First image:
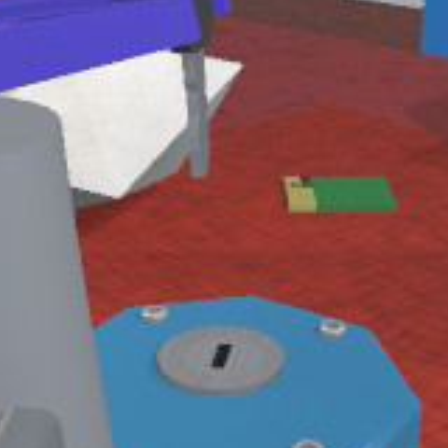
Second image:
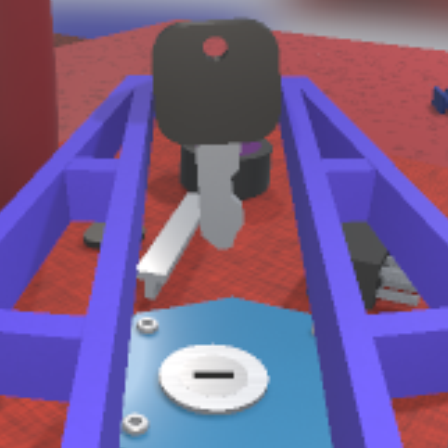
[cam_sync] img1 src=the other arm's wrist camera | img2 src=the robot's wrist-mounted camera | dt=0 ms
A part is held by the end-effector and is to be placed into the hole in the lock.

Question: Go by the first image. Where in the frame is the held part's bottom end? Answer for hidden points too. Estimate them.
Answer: (199, 175)
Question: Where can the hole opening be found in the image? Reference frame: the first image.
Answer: (221, 356)
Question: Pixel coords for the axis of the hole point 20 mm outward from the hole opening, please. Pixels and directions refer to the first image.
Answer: (222, 250)
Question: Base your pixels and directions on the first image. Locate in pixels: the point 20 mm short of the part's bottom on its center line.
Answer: (192, 52)
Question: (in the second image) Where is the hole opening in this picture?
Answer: (213, 375)
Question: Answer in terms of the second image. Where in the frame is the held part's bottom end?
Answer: (224, 245)
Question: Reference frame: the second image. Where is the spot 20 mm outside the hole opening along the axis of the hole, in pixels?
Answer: (219, 295)
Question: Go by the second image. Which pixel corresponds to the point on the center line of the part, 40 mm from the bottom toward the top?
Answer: (213, 24)
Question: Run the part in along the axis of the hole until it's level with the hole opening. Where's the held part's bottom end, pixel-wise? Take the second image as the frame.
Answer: (213, 386)
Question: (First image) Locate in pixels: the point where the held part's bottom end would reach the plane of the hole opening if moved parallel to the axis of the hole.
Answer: (200, 354)
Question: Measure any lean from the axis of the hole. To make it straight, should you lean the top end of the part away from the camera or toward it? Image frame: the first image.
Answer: toward
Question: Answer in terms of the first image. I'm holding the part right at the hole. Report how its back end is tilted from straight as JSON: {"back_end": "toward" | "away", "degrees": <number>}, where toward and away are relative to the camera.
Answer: {"back_end": "away", "degrees": 7}
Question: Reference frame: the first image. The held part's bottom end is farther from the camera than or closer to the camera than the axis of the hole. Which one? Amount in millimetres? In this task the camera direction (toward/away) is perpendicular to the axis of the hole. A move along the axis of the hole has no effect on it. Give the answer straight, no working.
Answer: farther, 0.8 mm
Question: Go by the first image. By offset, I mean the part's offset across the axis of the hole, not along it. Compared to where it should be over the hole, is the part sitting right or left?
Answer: left
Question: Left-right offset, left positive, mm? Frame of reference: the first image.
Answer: 3.6 mm
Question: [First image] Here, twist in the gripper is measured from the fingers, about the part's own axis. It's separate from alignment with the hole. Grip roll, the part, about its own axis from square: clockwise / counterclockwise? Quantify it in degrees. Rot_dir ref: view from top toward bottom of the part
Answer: 0°
